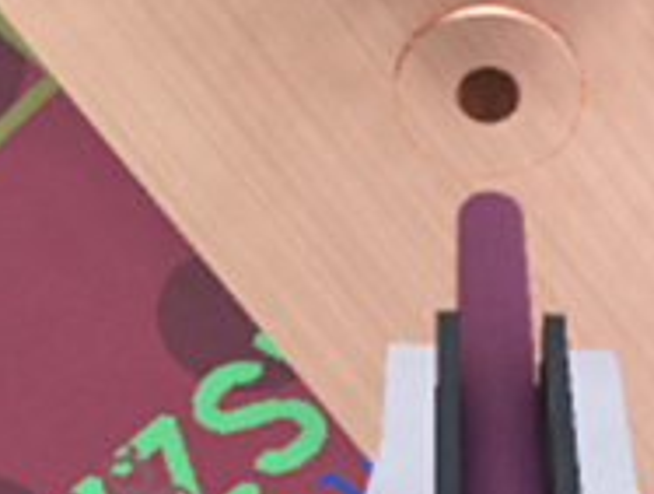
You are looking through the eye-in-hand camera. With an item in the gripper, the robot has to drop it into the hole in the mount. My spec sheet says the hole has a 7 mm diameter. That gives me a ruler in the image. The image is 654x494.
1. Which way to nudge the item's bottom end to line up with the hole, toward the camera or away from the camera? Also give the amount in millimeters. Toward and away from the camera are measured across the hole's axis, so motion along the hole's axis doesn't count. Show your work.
Leading end at (490, 219), hole at (488, 95)
Gap along the axis ≈ 14.2 mm
Pushed straight in, it lands at (486, 142)
Its miss has a component of 47.0 px away from the camera
Scale that way ≈ 8.18 px/mm
Offset = 47.0 / 8.18 = 5.7 mm
Answer: toward, 5.7 mm
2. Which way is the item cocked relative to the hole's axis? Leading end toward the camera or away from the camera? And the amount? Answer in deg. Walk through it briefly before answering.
Leading end at (490, 219)
30 mm back along its center line: (500, 439)
If it were straight, that would be at (500, 439)
The difference has a component of 0.0 px away from the camera
At about 10.2 px/mm, that's 0.0 / 10.2 = 0.0 mm
Its rear end leans asin(0.0 / 30) = 0° that way
Answer: 0°
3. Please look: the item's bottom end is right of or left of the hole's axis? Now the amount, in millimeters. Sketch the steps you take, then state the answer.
Leading end at (490, 219), hole at (488, 95)
Gap along the axis ≈ 14.2 mm
Pushed straight in, it lands at (486, 142)
Its miss has a component of 3.6 px left
Scale that way ≈ 9.24 px/mm
Offset = 3.6 / 9.24 = 0.4 mm
Answer: left, 0.4 mm
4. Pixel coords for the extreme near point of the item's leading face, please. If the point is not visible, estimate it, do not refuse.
(488, 190)
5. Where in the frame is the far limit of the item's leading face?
(491, 249)
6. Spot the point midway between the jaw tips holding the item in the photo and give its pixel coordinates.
(498, 377)
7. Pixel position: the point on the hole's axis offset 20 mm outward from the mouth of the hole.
(493, 203)
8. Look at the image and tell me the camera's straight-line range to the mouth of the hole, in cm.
16.9 cm
